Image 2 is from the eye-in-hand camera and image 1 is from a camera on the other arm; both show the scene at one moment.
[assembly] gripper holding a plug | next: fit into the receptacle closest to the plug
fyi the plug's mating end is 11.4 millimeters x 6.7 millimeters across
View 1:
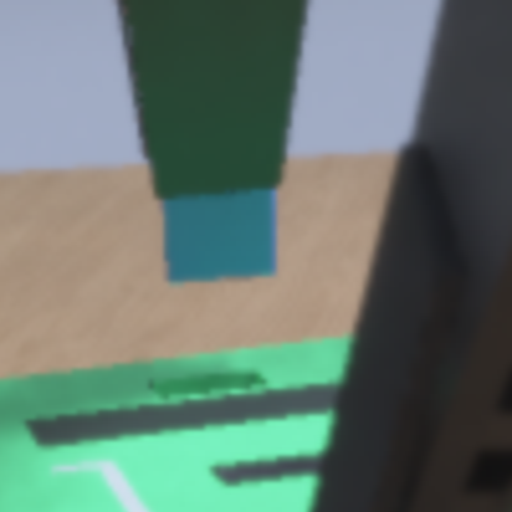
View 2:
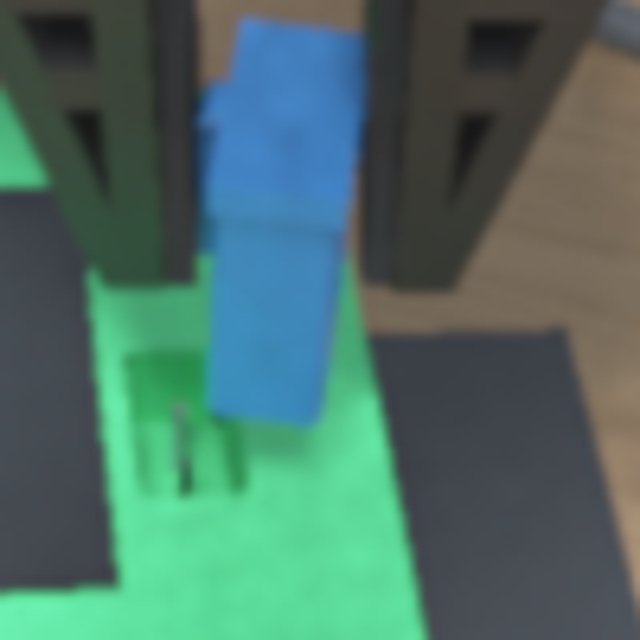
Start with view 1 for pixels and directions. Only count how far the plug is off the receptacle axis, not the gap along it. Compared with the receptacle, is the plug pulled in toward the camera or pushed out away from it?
Pushed out
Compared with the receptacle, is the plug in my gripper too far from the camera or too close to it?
It's too far from the camera.
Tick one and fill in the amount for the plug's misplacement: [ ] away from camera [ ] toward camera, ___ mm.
Away from camera, 4.8 mm
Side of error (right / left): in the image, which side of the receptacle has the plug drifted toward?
Right
